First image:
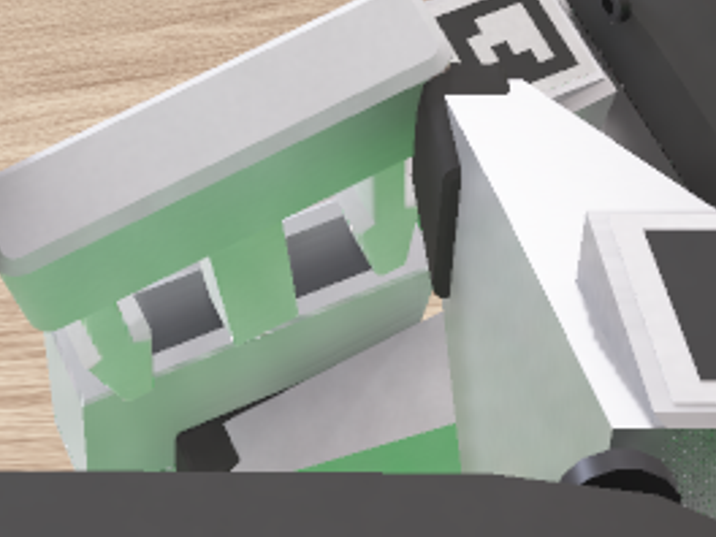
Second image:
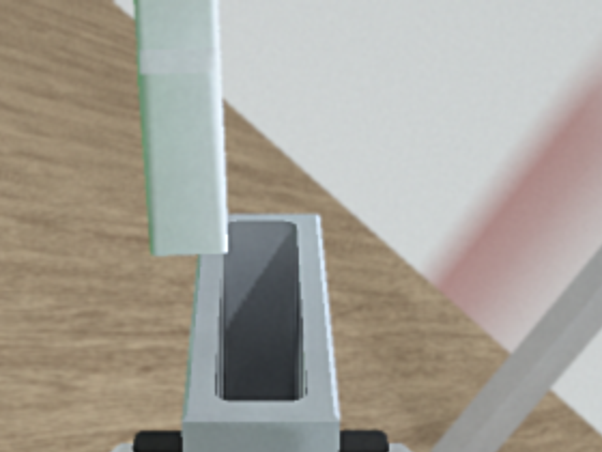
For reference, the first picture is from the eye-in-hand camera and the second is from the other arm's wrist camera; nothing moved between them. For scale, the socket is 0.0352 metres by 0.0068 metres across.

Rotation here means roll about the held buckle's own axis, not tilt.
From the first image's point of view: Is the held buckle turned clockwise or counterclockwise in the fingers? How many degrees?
counterclockwise, 26 degrees
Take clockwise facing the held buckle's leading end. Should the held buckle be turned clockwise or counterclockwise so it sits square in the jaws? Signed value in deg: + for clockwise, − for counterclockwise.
-26
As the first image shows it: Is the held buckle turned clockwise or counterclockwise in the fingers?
counterclockwise
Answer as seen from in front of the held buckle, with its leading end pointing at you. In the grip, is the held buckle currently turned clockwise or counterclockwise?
clockwise
